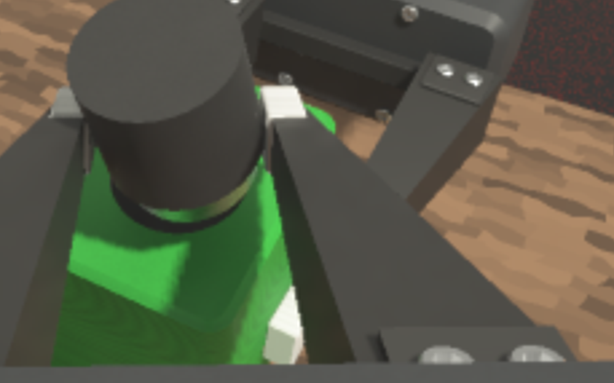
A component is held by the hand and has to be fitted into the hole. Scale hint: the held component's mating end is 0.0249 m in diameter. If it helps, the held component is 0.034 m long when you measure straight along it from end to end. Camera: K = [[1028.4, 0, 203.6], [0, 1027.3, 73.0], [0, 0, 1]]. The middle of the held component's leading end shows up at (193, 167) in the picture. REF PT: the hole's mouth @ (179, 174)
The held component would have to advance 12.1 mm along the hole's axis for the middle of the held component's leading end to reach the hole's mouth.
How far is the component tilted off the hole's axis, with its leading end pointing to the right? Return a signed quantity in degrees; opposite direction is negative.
9
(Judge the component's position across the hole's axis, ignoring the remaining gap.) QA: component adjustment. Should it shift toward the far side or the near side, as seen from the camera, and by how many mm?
Far side, 7.5 mm
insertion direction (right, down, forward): [0.02, 0.66, 0.75]
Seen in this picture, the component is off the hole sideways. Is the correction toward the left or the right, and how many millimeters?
Toward the left, 2.8 mm
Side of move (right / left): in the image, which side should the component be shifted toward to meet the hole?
Left
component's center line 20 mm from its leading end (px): (171, 102)
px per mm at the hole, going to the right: 5.0
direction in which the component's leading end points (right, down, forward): [0.19, 0.64, 0.75]
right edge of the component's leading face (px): (255, 157)
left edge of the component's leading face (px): (132, 177)
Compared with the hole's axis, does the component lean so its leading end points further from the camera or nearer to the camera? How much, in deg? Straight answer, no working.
0 deg
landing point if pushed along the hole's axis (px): (195, 204)
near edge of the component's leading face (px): (197, 221)
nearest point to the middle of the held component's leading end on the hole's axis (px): (177, 137)
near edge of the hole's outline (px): (183, 233)
